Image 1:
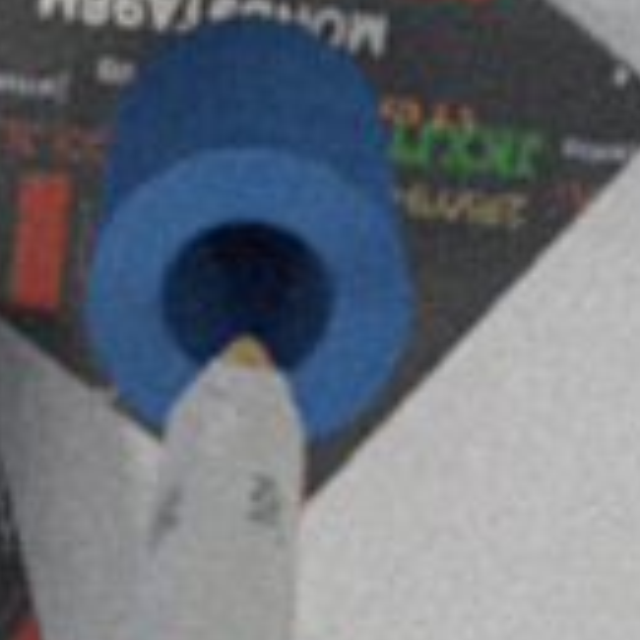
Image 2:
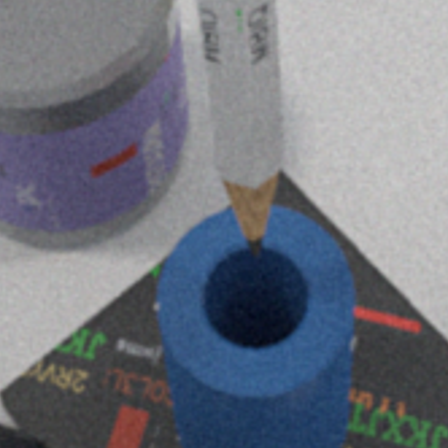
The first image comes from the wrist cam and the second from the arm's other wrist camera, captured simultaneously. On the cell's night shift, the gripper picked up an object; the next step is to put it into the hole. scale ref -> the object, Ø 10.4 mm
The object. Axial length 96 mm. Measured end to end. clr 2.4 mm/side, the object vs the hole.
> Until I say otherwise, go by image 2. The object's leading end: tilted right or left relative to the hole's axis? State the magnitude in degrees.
Right, 1 degree
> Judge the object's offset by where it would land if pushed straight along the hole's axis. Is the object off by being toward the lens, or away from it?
Away from the lens, 1.2 mm.
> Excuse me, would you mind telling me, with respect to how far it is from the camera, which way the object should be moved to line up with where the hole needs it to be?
Nearer the camera
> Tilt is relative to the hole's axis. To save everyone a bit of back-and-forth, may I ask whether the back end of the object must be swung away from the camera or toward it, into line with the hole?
Toward
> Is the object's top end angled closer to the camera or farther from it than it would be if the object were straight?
It's angled farther from the camera.
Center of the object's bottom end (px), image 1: (247, 338)
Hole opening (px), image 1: (247, 304)
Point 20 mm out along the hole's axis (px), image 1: (247, 396)
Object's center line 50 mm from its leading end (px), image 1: (220, 552)
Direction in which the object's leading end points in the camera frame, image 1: [0.06, -0.18, 0.98]
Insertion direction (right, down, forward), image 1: [0.02, -0.29, 0.96]
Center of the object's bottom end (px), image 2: (255, 253)
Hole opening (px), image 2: (255, 294)
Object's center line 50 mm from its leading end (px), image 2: (236, 16)
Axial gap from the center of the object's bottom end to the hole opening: 10.7 mm
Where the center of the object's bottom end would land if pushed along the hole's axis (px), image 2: (257, 286)
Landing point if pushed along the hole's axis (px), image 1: (247, 291)
